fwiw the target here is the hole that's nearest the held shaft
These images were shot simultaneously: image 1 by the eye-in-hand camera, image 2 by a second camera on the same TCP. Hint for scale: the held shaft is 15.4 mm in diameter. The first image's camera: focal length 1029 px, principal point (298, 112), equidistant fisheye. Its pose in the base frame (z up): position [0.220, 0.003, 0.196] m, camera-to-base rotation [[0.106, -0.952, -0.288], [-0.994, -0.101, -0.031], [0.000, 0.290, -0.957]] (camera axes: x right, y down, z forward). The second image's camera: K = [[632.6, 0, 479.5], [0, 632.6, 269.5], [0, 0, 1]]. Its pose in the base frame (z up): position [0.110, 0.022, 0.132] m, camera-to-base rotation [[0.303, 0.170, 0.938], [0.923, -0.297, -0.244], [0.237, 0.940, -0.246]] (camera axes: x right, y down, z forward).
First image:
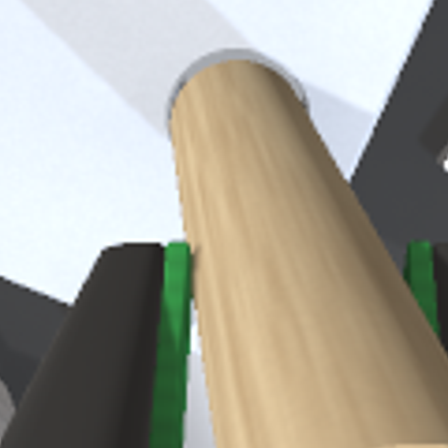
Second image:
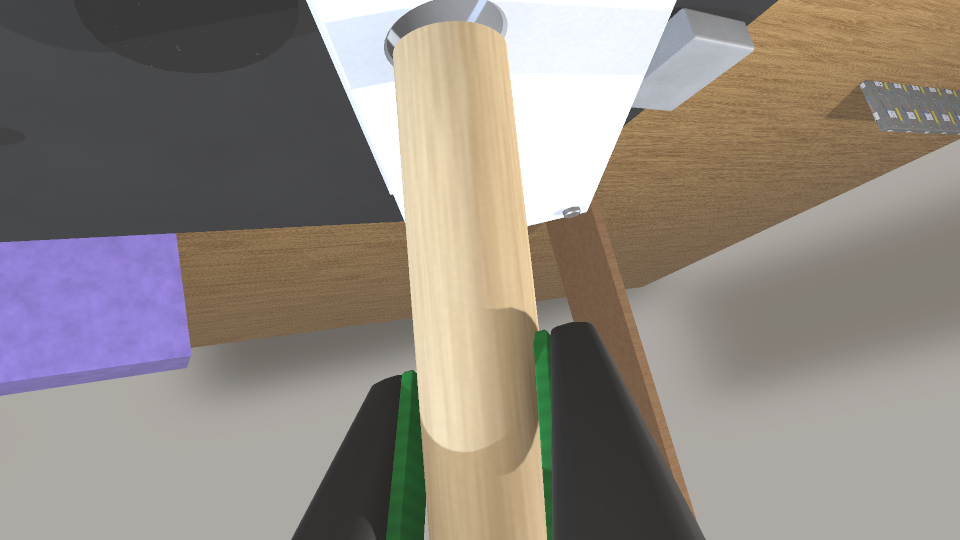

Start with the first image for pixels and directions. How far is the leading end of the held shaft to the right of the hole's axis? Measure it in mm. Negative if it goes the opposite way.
0.0

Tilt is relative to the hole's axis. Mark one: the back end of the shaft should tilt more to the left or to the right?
left

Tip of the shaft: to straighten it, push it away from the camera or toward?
Toward
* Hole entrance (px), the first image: (238, 118)
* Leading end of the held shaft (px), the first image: (236, 124)
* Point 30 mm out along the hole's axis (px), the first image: (219, 217)
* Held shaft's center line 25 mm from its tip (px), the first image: (264, 204)
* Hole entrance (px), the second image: (446, 39)
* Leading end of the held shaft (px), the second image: (450, 54)
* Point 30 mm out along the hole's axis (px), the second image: (500, 246)
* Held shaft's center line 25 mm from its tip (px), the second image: (467, 233)
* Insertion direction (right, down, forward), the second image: [-0.24, -0.94, 0.25]
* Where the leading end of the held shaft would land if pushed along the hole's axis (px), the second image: (446, 39)
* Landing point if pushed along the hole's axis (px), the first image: (238, 118)

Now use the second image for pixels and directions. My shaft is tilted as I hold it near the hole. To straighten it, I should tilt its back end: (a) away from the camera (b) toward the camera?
b

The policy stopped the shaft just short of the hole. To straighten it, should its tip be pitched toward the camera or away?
Its tip should be pitched away from the camera.
